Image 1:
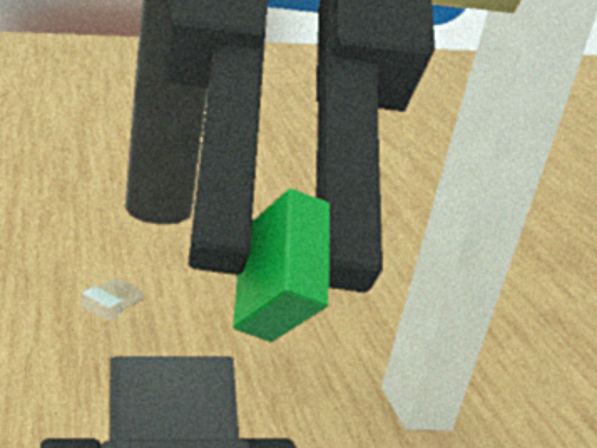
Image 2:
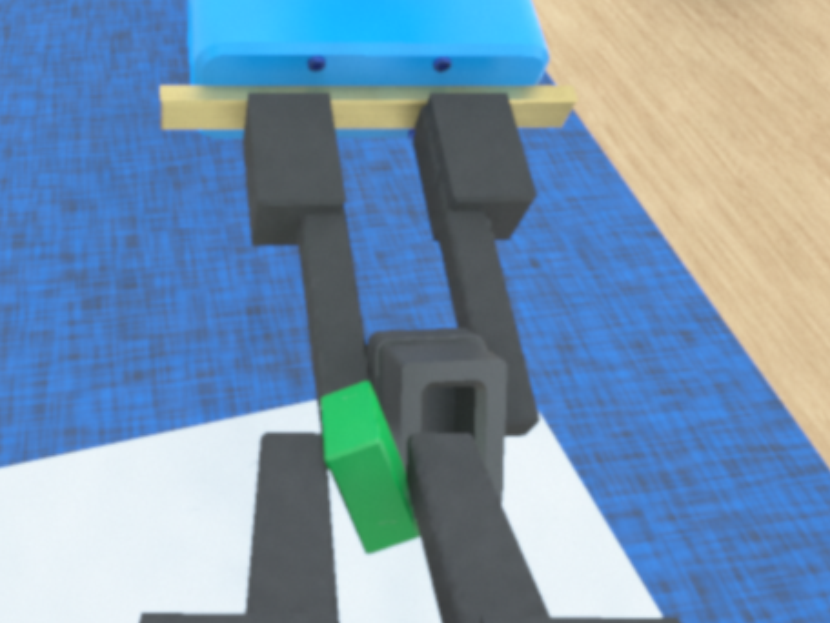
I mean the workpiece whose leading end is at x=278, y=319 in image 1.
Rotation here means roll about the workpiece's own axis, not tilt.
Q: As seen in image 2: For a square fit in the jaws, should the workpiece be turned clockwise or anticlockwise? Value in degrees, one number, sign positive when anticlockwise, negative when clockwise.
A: -22
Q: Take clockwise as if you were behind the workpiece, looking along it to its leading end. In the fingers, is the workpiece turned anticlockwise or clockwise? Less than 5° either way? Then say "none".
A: anticlockwise
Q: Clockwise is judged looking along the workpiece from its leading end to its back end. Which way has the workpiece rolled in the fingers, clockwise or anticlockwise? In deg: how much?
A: clockwise, 22°
